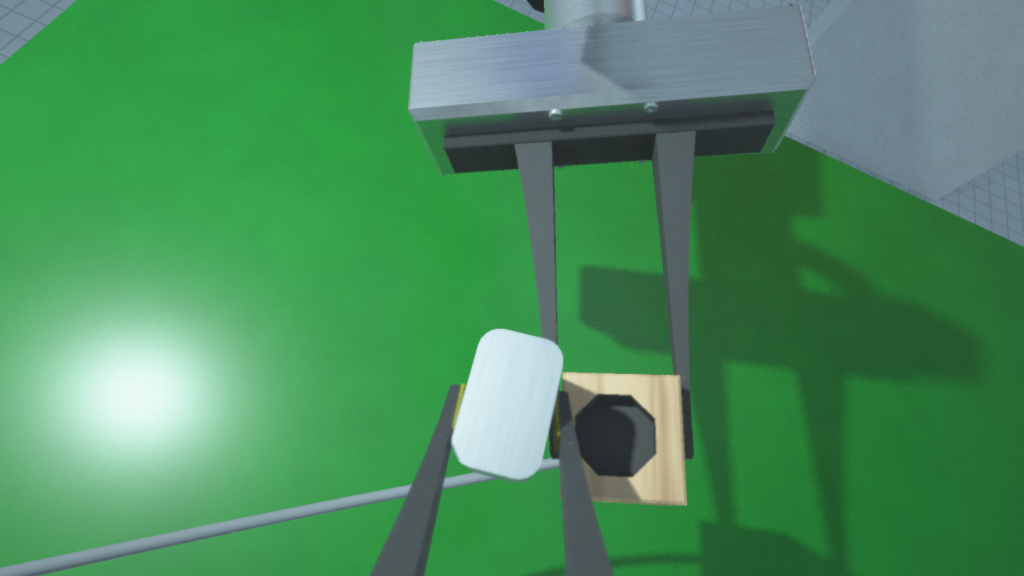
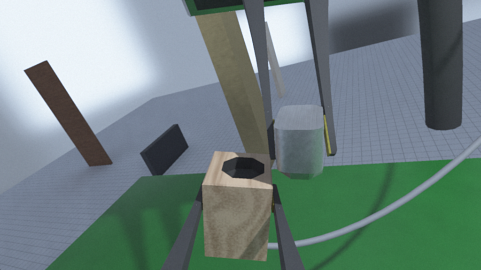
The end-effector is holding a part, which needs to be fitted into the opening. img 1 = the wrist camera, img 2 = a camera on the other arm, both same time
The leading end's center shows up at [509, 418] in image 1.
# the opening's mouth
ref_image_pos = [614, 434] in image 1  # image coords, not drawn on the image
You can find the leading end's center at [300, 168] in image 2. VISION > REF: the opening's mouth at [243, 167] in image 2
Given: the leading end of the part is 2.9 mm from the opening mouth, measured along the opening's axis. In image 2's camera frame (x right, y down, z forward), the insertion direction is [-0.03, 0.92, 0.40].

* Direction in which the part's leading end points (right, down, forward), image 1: [0.00, 0.37, 0.93]

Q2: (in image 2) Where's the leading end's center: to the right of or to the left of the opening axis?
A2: Right

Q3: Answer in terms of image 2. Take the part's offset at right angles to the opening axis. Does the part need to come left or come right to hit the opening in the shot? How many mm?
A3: Left, 31.4 mm
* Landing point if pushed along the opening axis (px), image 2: [300, 173]

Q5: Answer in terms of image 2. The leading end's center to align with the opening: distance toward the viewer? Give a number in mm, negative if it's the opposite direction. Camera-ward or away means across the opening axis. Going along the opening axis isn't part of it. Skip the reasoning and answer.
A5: -0.5

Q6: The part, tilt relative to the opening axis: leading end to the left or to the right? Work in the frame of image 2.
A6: Right

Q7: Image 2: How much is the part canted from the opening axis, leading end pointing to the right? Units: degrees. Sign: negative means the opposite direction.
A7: +8
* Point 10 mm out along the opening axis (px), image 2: [243, 151]
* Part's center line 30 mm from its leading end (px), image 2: [299, 116]
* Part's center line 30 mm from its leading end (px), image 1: [509, 400]
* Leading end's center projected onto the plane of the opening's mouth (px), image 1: [510, 420]
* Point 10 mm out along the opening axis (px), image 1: [616, 429]
